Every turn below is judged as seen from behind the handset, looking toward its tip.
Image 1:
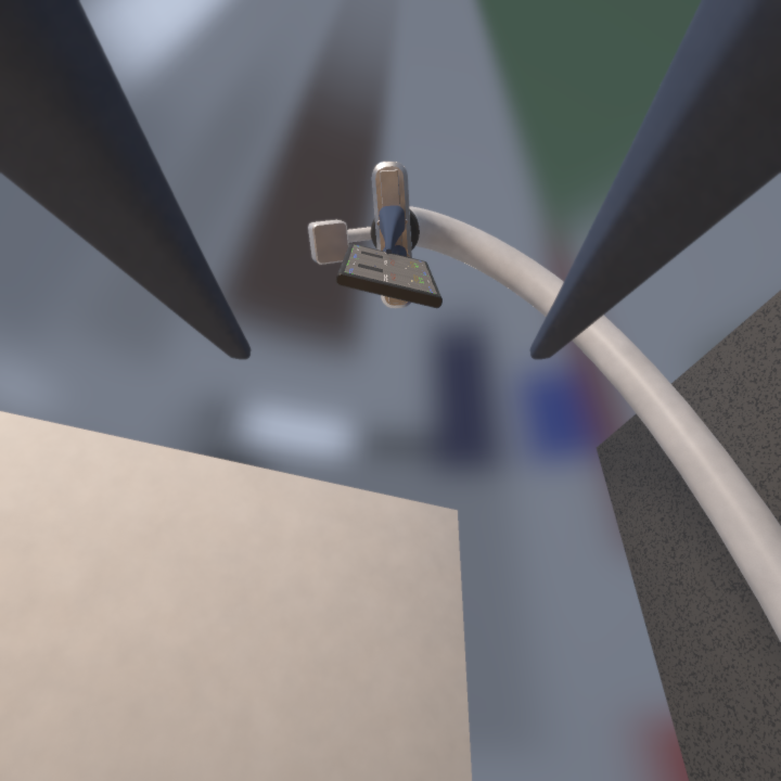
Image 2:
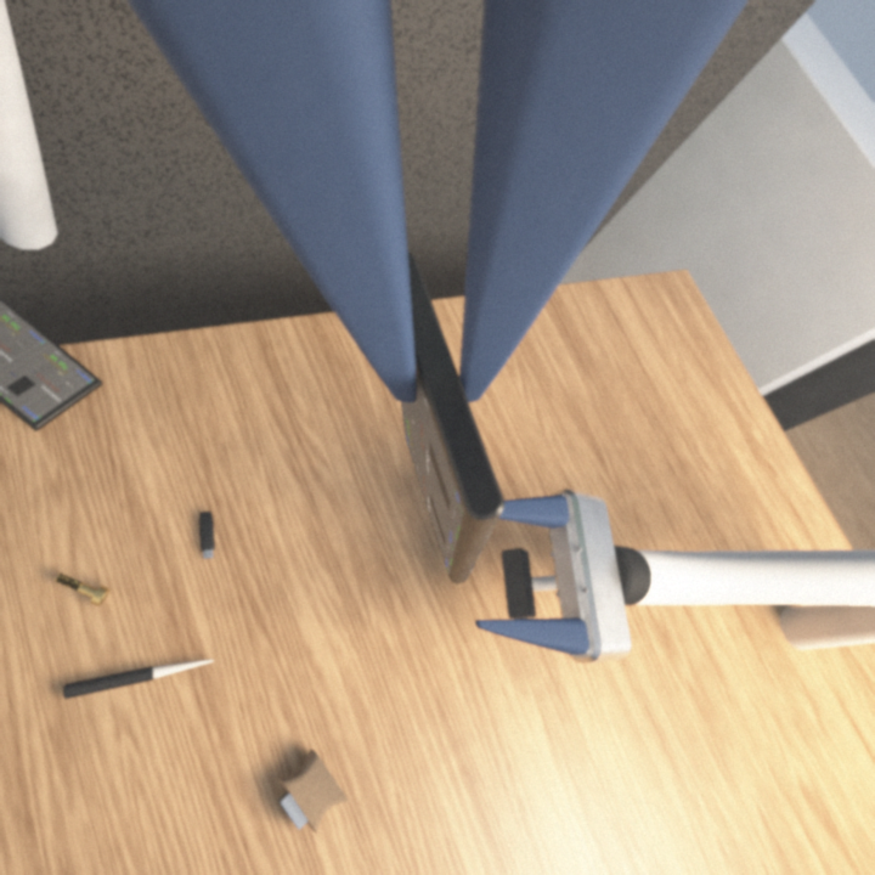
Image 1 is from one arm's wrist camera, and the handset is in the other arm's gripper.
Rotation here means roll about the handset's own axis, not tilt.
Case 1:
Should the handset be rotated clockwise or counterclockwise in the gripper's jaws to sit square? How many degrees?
18° clockwise
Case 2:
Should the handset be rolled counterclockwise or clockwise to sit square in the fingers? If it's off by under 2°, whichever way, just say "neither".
Clockwise
